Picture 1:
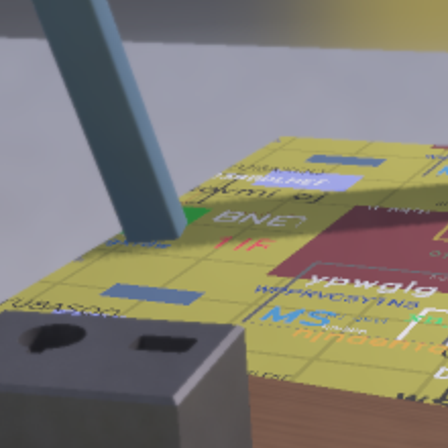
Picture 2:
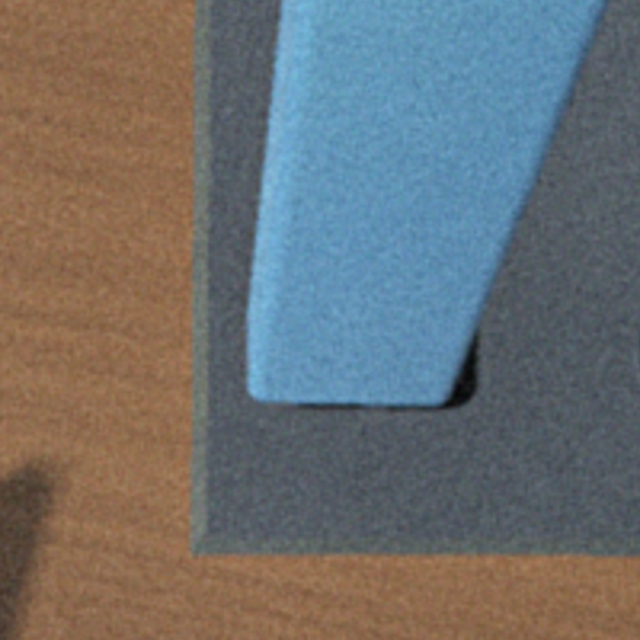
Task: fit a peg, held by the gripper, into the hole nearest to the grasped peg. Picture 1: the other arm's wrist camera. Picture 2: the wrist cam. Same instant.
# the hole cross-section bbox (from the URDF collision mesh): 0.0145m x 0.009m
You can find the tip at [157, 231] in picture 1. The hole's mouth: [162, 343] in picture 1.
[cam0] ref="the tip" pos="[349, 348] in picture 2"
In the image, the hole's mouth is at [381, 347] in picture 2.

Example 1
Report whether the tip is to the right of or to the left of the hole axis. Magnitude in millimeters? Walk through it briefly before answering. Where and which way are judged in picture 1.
Tip at [157, 231], hole at [162, 343]
Gap along the axis ≈ 26.2 mm
Pushed straight in, it lands at [166, 344]
Its miss has a component of 3.7 px to the right
Scale that way ≈ 4.48 px/mm
Offset = 3.7 / 4.48 = 0.8 mm
So: Right, 0.8 mm
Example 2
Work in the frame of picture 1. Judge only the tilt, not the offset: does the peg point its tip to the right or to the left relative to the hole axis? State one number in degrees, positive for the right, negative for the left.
+14
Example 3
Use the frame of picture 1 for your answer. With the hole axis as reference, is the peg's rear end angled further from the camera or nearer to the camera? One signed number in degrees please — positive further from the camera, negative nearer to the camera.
-14
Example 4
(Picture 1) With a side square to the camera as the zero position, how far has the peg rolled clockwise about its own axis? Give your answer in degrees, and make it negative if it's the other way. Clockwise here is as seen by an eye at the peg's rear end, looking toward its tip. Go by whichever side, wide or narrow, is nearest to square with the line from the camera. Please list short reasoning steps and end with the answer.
Across its tip, its midline runs from [130, 233] to [183, 229]
Square to the camera, that would run from [129, 242] to [184, 221]
So it's rolled about 29° clockwise
So: +29
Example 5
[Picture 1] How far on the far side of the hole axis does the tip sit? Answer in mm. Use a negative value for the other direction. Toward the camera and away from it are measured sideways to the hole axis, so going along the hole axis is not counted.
-0.4
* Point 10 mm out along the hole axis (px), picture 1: [159, 301]
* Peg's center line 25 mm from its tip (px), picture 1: [119, 133]
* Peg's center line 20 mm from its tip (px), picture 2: [378, 234]
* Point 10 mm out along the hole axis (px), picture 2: [375, 348]
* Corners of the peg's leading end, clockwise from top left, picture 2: [248, 290], [450, 296], [451, 405], [246, 401]
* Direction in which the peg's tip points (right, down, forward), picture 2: [-0.15, 0.32, 0.94]
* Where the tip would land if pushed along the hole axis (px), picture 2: [368, 347]
